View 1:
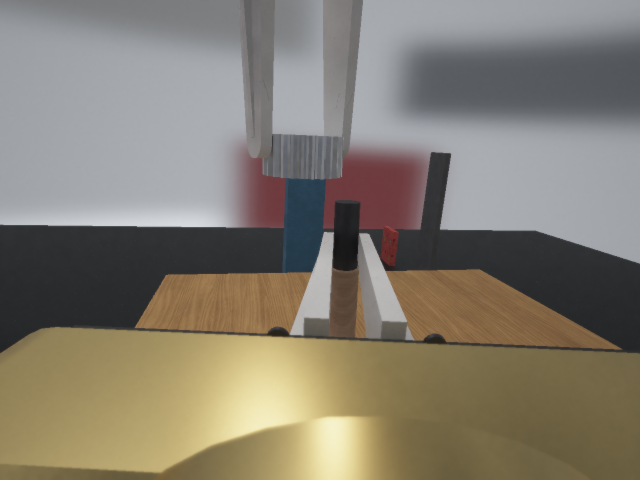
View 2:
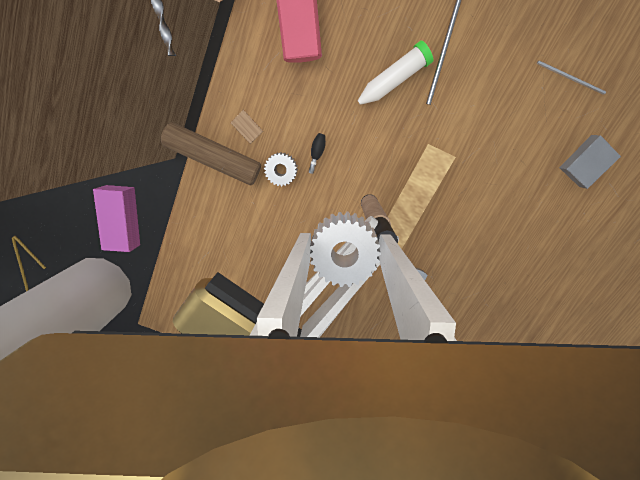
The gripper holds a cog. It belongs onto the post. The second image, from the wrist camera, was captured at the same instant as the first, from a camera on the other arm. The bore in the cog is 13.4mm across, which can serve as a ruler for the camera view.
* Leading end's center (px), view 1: (302,174)
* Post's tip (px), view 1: (347,201)
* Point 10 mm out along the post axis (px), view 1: (348,180)
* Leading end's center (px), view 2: (344,243)
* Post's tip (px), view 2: (386,241)
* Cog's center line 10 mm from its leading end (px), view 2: (344,250)
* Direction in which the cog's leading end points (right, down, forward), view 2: [0.03, -0.32, 0.95]
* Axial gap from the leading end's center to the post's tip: 12.9 mm
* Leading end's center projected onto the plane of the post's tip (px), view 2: (343,236)
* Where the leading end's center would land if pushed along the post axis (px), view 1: (302,204)
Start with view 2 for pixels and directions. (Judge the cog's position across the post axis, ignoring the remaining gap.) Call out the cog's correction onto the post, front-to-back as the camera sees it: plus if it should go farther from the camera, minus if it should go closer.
+9.2 mm
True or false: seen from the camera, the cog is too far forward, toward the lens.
True
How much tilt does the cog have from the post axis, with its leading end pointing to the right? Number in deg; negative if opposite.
1
